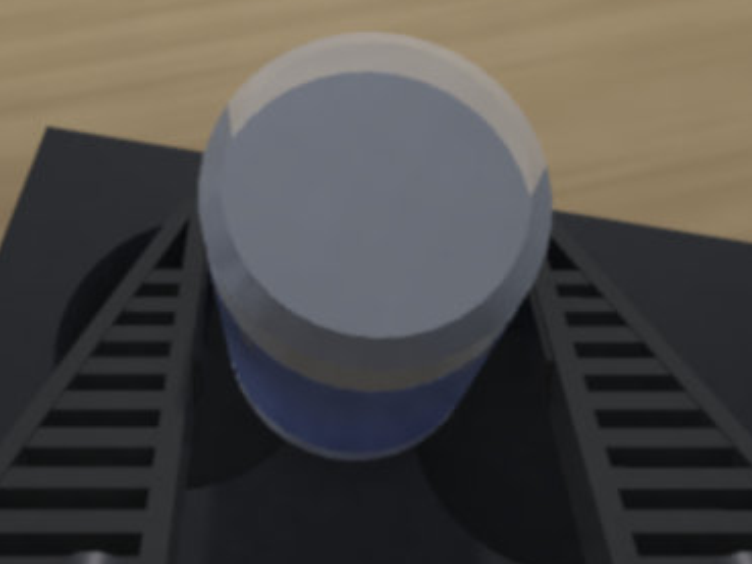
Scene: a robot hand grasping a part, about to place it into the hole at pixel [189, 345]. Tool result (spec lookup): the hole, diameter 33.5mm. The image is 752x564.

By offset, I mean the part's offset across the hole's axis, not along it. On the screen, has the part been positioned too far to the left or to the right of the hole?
It has been positioned too far to the right.
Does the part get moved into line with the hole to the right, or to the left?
left
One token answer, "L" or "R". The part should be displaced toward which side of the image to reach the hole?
L
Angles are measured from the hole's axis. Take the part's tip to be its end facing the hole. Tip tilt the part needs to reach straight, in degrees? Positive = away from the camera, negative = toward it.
-7.5°
